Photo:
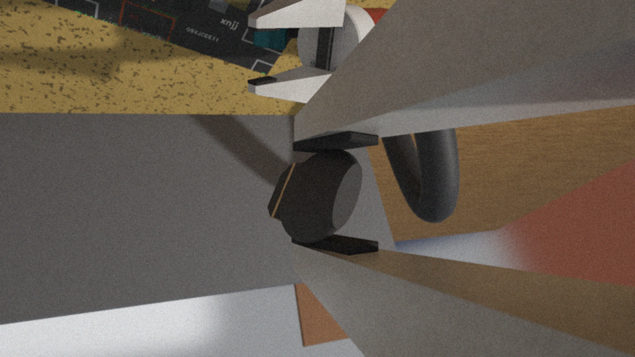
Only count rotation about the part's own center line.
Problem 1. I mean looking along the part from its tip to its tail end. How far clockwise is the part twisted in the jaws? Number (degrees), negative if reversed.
-24
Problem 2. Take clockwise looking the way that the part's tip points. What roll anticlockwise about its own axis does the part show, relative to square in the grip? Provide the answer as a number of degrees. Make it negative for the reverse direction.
-24
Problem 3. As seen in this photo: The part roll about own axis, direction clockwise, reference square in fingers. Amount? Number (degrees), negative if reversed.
24
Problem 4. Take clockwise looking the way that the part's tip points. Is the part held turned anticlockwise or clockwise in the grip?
Clockwise
